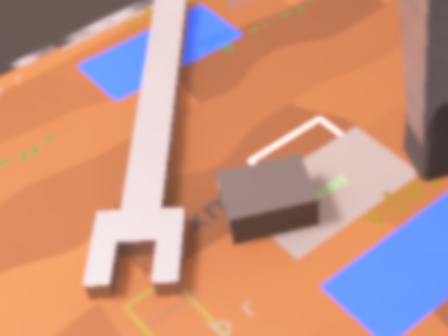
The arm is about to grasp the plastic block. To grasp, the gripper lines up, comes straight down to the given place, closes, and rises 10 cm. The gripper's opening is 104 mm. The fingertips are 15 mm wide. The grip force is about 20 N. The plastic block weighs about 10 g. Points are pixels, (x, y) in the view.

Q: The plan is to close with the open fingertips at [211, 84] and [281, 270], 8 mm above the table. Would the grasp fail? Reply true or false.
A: false
